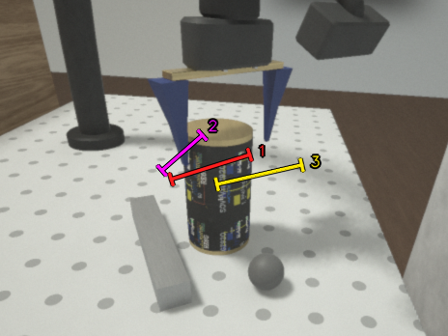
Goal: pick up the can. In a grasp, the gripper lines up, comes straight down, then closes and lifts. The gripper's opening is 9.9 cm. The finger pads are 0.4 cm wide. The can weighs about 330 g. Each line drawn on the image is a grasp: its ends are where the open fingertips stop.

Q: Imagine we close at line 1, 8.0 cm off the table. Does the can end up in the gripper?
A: Yes
